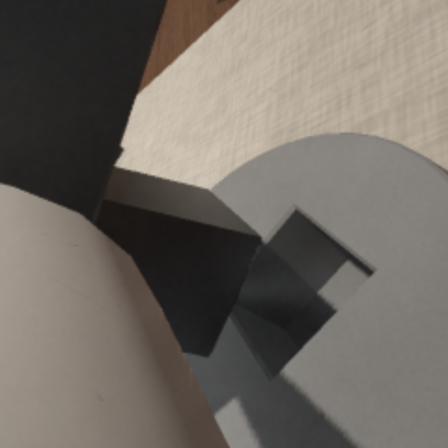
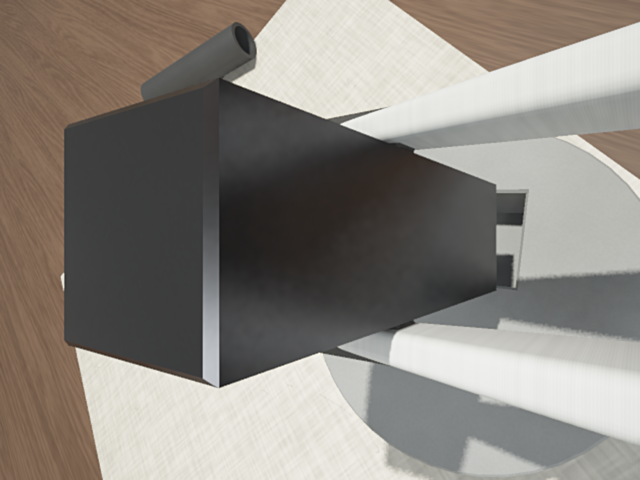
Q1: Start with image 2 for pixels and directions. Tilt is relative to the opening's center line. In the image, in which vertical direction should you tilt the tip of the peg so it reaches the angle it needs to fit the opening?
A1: Down
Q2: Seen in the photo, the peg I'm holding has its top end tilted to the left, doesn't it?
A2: Yes
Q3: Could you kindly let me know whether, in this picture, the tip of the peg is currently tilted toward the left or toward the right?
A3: The tip is tilted toward the right.
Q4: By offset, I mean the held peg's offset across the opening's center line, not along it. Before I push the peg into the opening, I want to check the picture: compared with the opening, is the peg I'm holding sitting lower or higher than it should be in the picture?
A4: lower
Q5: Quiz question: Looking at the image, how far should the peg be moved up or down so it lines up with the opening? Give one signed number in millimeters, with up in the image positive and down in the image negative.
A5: +5 mm
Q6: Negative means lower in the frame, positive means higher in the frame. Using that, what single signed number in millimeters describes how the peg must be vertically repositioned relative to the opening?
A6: +5 mm
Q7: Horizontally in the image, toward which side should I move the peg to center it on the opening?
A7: The right.
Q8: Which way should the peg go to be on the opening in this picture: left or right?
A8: right
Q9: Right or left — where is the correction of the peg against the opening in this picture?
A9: Right
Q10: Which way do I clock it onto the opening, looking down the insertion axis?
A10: Clockwise
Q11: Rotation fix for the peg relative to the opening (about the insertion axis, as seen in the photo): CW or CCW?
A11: CW
